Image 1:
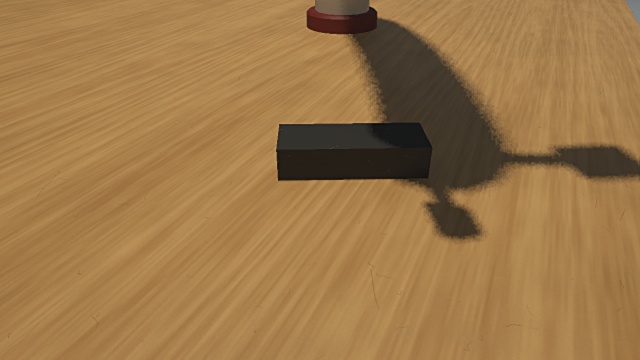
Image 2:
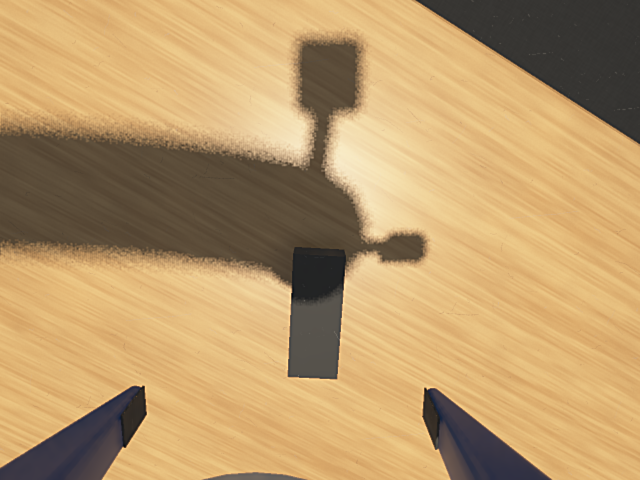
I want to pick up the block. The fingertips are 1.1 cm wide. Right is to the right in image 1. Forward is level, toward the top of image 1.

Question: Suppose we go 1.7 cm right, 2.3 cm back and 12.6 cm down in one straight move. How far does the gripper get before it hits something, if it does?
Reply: All the way
